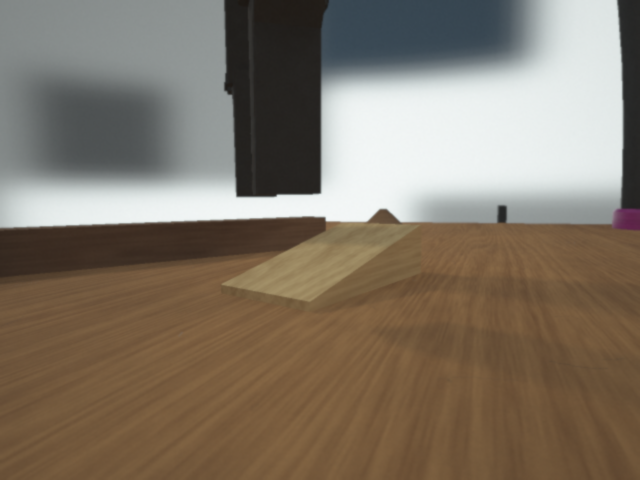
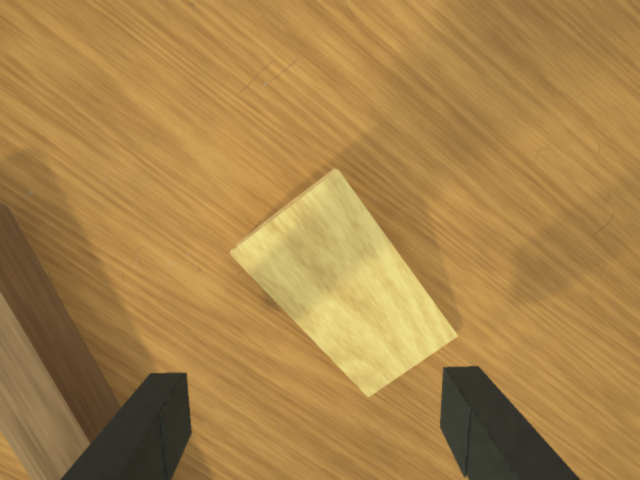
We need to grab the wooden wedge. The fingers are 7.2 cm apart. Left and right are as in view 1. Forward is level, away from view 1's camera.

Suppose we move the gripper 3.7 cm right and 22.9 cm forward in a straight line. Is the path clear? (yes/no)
yes
